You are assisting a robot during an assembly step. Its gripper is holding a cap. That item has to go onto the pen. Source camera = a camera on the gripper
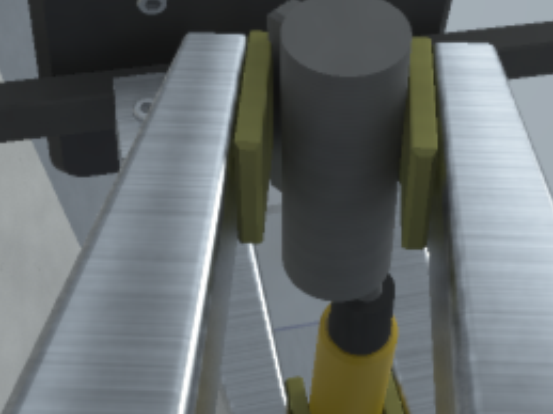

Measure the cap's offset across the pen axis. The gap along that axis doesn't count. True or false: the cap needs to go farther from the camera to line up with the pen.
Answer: True
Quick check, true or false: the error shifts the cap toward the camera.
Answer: True
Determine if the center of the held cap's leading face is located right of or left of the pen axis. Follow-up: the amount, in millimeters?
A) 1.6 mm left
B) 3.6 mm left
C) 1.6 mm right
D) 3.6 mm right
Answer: B
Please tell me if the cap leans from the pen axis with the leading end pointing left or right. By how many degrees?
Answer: Right, 3 deg
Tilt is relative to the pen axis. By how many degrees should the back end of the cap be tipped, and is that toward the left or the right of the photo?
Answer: 3°, toward the right.
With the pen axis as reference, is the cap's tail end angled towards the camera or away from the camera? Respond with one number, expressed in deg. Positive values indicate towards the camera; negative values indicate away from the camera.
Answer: -2
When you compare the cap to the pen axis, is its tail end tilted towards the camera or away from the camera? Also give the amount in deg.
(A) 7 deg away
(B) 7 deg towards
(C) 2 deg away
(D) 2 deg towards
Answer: C
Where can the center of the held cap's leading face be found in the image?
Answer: (336,257)
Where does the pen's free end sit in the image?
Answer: (370,259)
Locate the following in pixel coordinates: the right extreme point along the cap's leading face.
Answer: (391,264)
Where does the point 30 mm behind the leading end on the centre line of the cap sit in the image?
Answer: (346,39)
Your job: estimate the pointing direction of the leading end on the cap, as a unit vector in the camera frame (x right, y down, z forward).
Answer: [-0.04, 0.80, 0.60]
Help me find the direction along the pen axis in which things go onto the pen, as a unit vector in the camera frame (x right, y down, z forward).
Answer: [-0.09, 0.77, 0.63]
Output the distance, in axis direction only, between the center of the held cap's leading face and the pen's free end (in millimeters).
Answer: 3.2 mm
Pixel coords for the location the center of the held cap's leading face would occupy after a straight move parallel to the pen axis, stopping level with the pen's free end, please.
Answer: (334,275)
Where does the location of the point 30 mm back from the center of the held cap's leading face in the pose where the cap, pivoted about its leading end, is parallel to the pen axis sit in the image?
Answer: (364,51)
